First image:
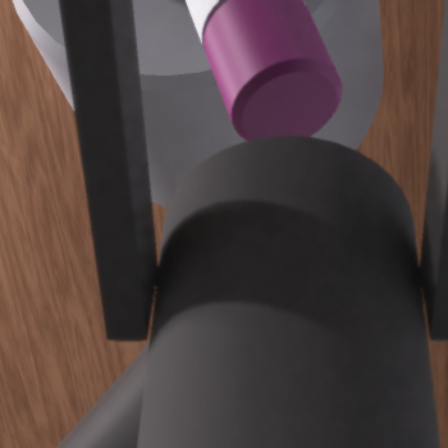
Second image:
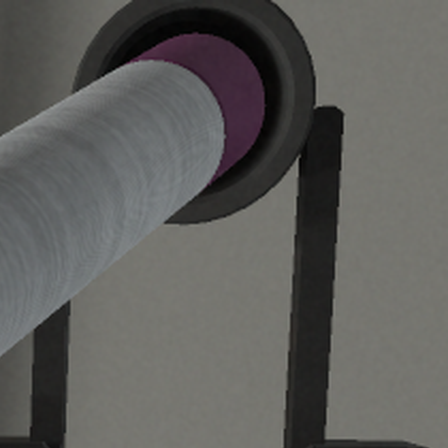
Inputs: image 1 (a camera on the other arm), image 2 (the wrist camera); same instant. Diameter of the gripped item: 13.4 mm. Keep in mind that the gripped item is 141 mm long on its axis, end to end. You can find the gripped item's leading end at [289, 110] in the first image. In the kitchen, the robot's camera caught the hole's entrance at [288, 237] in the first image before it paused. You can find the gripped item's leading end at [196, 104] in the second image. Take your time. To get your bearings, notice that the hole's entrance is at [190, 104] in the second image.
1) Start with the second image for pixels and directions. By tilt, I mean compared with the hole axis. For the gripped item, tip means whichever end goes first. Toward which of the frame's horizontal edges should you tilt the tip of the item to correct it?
Toward the bottom edge

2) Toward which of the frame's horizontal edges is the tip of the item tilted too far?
Toward the top edge

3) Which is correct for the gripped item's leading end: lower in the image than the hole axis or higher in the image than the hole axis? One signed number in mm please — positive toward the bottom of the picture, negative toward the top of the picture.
-0.1
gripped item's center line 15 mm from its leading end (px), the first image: [253, 23]
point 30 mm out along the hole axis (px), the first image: [288, 69]
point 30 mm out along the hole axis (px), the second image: [196, 106]
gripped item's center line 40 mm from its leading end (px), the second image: [45, 209]
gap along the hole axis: 21.9 mm
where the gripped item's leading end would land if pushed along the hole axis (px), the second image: [192, 102]
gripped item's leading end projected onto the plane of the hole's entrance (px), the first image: [289, 237]
